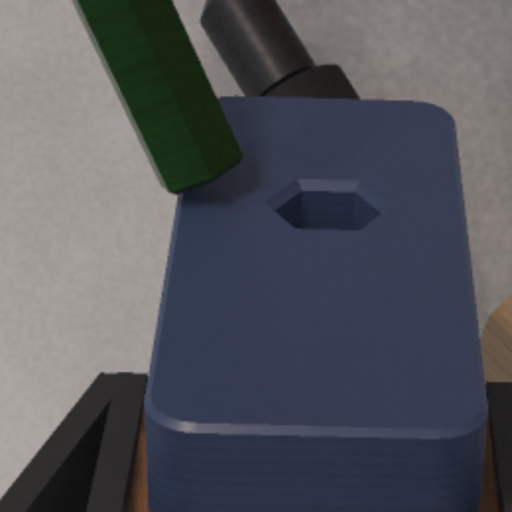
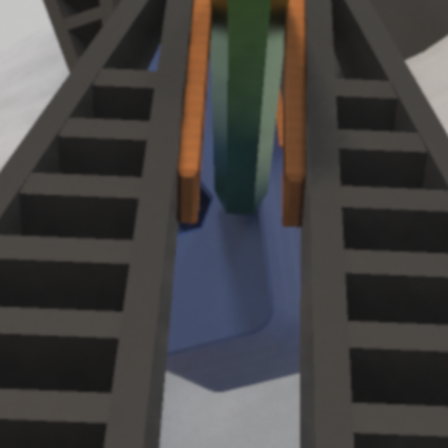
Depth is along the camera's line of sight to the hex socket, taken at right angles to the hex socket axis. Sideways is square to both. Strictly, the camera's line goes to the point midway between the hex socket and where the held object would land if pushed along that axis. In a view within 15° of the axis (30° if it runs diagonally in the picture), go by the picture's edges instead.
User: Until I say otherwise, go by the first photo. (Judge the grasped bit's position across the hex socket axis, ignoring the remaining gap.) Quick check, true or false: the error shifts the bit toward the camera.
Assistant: False
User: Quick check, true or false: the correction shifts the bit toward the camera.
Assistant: True
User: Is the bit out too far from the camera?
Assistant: Yes
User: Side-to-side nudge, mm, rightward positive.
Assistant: 6.9 mm
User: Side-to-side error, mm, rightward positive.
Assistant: -6.9 mm
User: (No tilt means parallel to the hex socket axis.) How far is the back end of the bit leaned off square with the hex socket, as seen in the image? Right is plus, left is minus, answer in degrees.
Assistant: -24°
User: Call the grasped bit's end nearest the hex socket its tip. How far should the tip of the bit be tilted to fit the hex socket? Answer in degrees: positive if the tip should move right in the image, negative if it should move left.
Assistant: -24°
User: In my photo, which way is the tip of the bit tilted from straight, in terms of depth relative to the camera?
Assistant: Toward the camera
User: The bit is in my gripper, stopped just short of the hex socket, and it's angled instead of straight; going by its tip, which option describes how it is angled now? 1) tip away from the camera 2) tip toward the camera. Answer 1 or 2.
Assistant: 2
